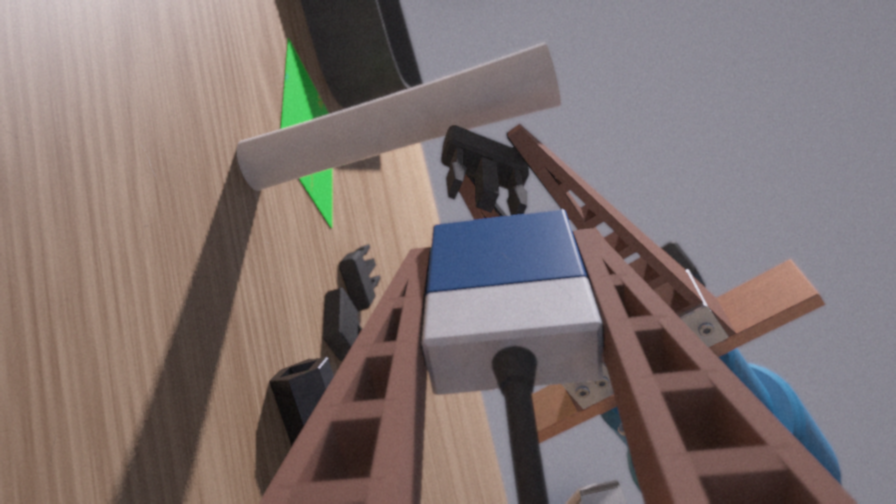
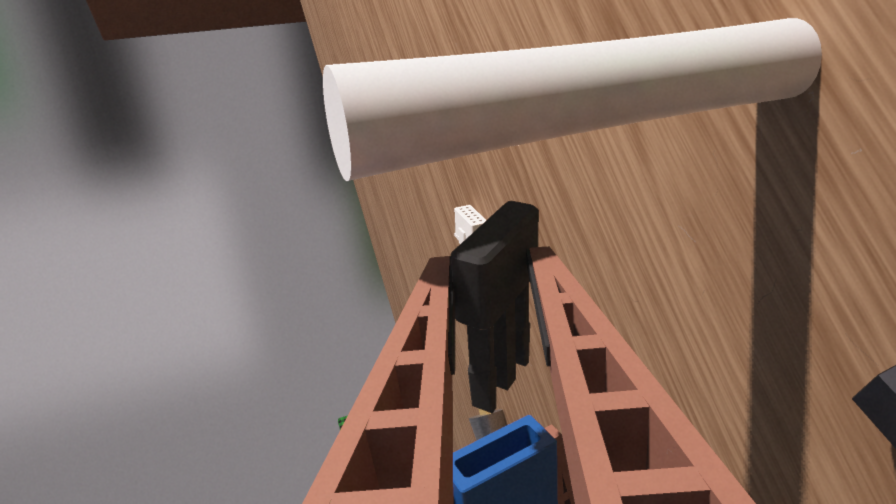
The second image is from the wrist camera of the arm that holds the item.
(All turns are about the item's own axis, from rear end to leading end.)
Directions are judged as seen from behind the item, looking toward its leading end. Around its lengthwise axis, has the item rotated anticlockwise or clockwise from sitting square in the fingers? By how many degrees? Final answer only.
31° clockwise
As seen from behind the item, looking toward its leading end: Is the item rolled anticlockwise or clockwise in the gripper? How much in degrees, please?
31° clockwise
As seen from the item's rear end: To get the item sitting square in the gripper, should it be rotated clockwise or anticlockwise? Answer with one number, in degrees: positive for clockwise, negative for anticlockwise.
-31
